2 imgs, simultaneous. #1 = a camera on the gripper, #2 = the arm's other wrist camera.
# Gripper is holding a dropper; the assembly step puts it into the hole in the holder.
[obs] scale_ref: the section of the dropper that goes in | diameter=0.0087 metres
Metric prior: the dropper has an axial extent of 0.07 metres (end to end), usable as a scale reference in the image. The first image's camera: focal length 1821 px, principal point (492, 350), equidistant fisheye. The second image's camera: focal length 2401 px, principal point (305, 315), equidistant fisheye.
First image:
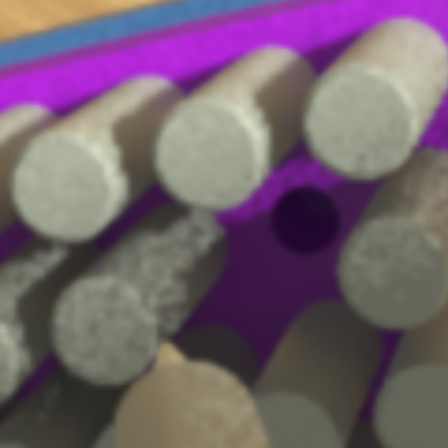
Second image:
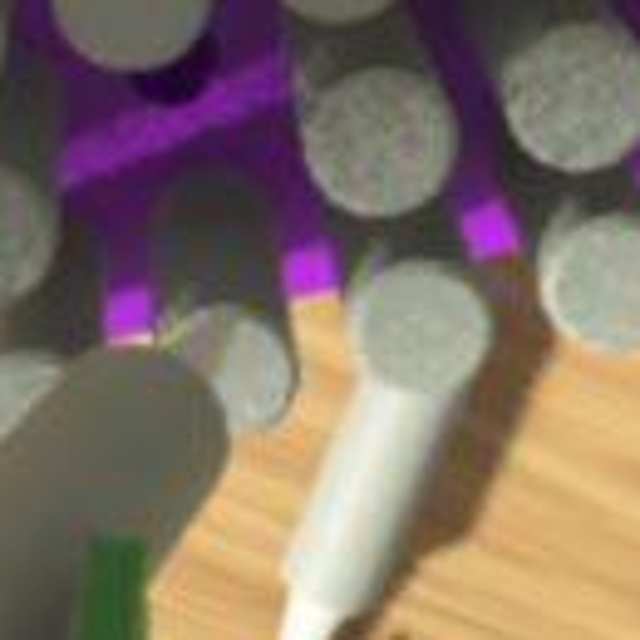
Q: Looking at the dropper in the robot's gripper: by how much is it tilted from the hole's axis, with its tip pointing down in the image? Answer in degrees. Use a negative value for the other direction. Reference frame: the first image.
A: -1
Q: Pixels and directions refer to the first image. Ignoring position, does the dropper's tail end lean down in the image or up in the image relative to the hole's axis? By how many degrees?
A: Down, 1 deg
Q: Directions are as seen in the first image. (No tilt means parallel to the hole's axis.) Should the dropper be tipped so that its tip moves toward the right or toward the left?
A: Its tip should move toward the right.
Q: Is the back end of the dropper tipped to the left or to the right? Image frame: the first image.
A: right
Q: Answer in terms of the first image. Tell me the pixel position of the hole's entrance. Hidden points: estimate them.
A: (305, 220)
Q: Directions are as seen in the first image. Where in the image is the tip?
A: (166, 350)
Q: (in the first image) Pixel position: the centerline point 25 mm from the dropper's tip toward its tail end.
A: (186, 428)
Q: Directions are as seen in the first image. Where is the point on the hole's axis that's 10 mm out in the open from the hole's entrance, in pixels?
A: (293, 237)
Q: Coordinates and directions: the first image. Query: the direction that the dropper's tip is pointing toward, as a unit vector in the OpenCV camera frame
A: [-0.25, -0.31, 0.92]
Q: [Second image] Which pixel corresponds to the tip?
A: (231, 315)
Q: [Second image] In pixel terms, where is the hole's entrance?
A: (171, 62)
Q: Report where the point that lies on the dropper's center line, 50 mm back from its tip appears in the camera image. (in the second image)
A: (24, 575)
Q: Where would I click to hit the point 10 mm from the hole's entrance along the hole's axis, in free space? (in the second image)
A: (173, 87)
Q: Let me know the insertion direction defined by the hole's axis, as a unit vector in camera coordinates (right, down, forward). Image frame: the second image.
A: [-0.07, -0.37, 0.93]
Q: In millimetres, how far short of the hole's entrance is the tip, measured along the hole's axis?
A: 70.9 mm
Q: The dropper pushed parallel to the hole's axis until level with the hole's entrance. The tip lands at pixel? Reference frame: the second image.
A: (205, 79)
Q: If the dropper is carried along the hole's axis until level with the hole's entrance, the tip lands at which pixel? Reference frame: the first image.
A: (279, 206)
